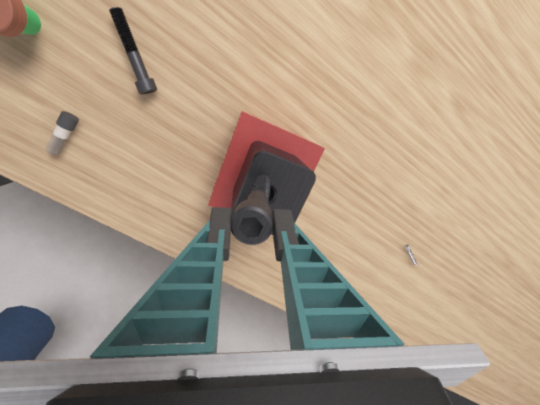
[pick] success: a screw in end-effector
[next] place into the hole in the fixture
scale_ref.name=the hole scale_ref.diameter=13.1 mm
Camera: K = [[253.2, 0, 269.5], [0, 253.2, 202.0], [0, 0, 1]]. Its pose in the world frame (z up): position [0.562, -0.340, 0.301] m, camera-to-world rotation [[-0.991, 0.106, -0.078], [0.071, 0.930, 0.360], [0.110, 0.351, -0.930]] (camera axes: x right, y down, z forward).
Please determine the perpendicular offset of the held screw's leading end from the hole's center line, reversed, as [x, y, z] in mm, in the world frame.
[-2.5, 11.8, 0.0]
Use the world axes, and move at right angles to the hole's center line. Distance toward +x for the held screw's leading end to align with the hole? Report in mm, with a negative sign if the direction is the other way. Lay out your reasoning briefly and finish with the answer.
Move to the right ≈ 0.2 mm, along [-0.98, -0.19, 0.00]
Move further from the camera ≈ 12.0 mm, along [-0.19, 0.98, 0.00]
x: 0.2 × -0.98 + 12.0 × -0.19 = -2.5 mm
So: -2.5
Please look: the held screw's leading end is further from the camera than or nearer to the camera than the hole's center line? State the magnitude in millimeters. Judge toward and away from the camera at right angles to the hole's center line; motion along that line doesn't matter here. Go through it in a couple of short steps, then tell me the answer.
Tip at [262, 183], hole at [266, 194]
Gap along the axis ≈ 8.3 mm
Pushed straight in, it lands at [261, 179]
Its miss has a component of 15.6 px nearer to the camera
Scale that way ≈ 1.3 px/mm
Offset = 15.6 / 1.3 = 12.0 mm
So: 12.0 mm nearer
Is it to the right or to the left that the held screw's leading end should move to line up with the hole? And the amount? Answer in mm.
0.2 mm right
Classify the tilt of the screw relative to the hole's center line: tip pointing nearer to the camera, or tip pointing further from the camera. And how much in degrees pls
3° further
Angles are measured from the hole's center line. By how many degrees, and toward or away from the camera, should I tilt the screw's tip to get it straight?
3 degrees, toward the camera.
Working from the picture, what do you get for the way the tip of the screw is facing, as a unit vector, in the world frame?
[-0.15, 0.03, -0.99]
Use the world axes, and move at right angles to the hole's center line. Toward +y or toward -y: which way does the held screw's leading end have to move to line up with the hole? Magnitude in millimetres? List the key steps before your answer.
Move to the right ≈ 0.2 mm, along [-0.98, -0.19, 0.00]
Move further from the camera ≈ 12.0 mm, along [-0.19, 0.98, 0.00]
y: 0.2 × -0.19 + 12.0 × 0.98 = 11.7 mm
So: 11.7 mm +y
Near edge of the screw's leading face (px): [260, 175]
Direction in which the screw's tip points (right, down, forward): [0.04, -0.34, 0.94]
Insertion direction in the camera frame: [-0.11, -0.35, 0.93]
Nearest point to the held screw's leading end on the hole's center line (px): [267, 198]
